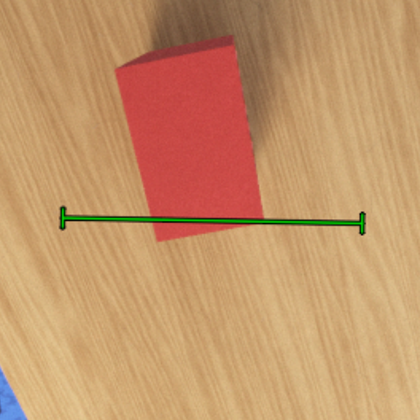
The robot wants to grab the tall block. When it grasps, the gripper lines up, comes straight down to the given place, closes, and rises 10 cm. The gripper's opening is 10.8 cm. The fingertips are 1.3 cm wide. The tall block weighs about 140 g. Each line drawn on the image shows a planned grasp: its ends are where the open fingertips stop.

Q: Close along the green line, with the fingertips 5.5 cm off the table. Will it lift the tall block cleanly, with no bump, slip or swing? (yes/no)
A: no
